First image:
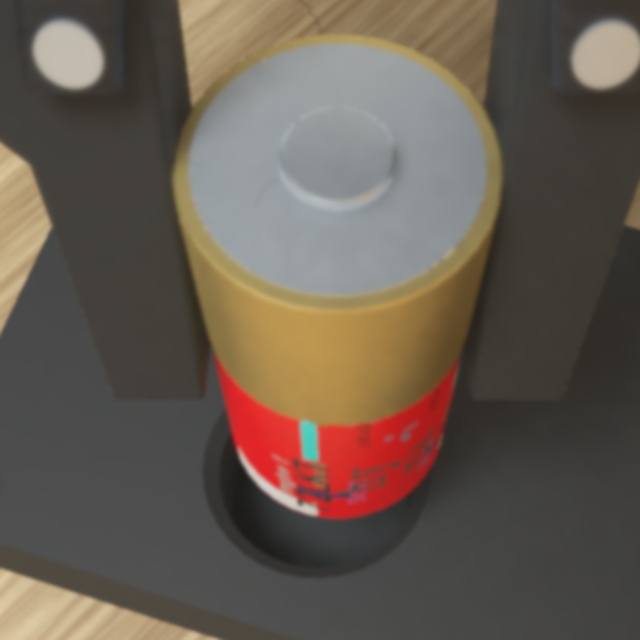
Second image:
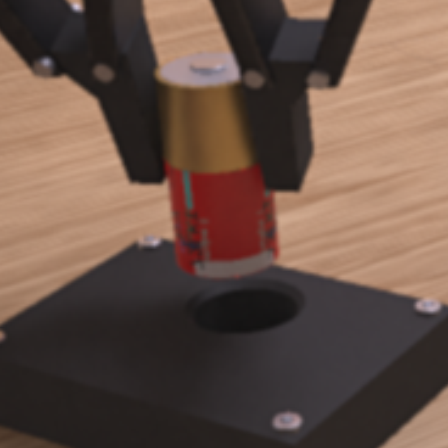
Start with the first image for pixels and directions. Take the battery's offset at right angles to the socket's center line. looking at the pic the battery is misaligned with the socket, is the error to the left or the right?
to the right
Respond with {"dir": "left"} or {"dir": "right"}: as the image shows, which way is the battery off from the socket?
{"dir": "right"}
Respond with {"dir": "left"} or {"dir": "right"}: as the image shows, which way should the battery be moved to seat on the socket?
{"dir": "left"}
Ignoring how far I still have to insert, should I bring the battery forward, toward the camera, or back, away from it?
I should bring it forward.
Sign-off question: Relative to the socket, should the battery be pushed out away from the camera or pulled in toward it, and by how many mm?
In toward the camera, 0.9 mm
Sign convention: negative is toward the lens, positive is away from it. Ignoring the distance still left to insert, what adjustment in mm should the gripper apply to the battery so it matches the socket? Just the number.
-0.9
